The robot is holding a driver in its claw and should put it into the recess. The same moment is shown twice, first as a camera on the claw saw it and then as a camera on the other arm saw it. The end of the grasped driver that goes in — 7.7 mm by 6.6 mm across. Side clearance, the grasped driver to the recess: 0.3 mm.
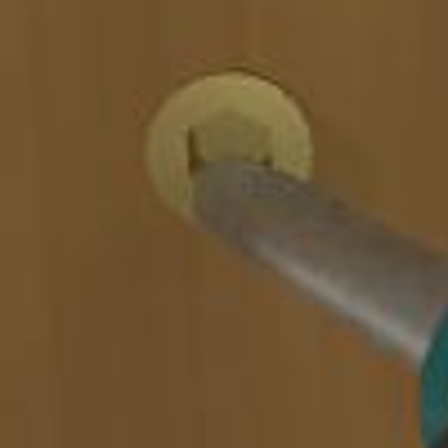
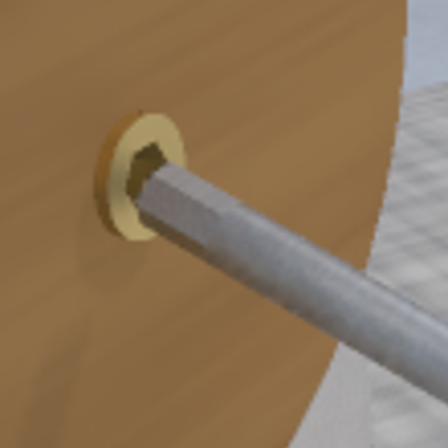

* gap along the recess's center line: 2.9 mm
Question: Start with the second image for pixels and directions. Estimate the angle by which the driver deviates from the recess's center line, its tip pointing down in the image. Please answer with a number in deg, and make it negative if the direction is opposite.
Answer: -18
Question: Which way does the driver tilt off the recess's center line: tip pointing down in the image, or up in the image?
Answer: up
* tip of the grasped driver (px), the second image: [152, 190]
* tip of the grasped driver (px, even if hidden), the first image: [228, 192]
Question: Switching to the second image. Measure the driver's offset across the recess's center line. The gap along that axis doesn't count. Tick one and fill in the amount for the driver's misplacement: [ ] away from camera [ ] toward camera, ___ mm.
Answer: Toward camera, 2.7 mm
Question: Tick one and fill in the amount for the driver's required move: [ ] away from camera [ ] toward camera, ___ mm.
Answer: Away from camera, 2.7 mm
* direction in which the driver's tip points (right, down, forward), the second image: [-0.83, -0.49, 0.27]
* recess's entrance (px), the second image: [147, 177]
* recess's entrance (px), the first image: [230, 152]
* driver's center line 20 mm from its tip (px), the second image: [301, 278]
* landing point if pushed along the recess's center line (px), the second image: [131, 186]
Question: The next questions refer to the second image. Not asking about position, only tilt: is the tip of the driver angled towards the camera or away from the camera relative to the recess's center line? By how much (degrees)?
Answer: 10° towards
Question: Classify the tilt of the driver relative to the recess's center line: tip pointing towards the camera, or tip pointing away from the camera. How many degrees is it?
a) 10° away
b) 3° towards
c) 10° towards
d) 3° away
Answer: c
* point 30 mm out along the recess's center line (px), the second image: [378, 223]
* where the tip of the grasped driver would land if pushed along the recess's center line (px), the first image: [231, 185]
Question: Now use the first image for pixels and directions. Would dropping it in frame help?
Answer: No
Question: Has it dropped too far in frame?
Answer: Yes
